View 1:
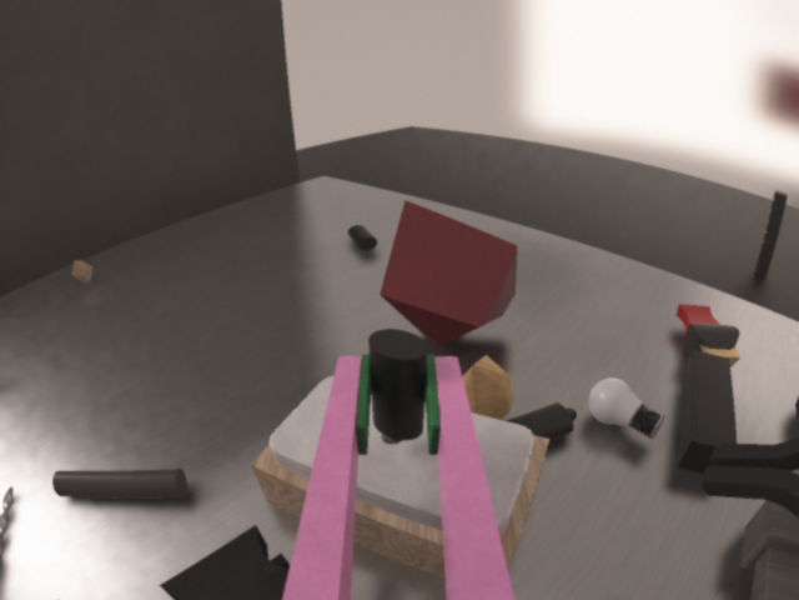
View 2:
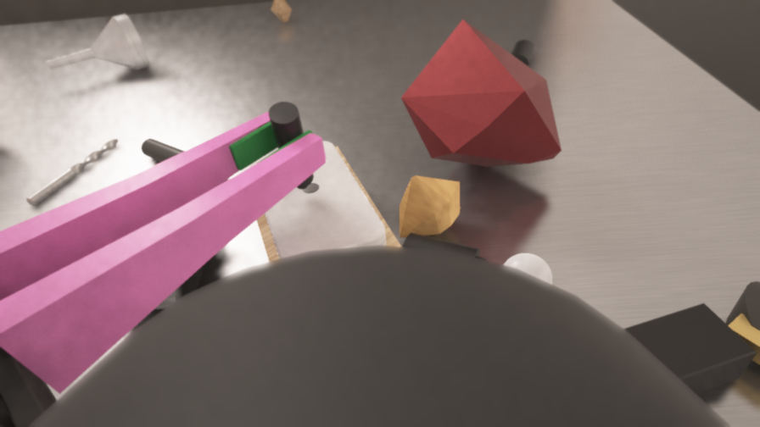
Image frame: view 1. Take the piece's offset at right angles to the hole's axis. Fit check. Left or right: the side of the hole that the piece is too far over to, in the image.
Right
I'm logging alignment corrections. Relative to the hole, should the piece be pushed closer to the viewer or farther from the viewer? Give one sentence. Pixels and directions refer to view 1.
It should be pushed farther from the viewer.
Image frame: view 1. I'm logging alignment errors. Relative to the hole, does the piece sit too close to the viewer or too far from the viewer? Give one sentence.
It sits too close to the viewer.
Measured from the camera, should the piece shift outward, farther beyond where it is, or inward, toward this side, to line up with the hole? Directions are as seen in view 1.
Outward
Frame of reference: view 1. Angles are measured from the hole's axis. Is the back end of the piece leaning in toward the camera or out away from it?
toward
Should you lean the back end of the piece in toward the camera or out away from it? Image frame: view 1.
away
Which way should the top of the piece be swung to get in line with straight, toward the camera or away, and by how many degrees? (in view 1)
Away from the camera, 4°
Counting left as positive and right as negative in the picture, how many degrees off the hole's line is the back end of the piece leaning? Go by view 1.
-3°
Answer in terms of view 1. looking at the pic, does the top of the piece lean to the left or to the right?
right
